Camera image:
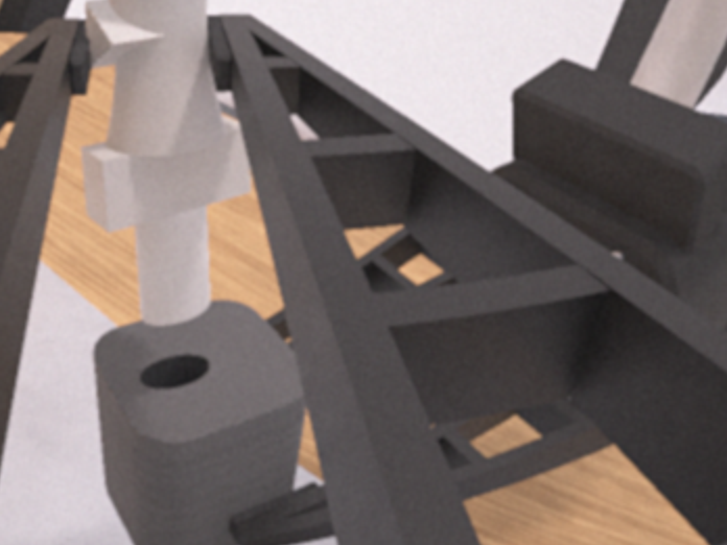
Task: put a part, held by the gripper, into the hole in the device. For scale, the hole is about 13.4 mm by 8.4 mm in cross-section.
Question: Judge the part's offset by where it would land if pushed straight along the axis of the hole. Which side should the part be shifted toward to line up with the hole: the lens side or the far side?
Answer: the far side
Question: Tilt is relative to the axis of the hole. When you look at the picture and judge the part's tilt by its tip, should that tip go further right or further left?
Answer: The tip should go further left.
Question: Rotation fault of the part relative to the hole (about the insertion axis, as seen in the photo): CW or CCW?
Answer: CCW
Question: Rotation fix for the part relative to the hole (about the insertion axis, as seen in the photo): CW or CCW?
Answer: CW
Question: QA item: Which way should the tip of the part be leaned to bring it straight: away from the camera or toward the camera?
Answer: The tip should be leaned 8° away from the camera.
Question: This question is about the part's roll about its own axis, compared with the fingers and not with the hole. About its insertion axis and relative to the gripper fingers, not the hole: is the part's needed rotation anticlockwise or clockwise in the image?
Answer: clockwise
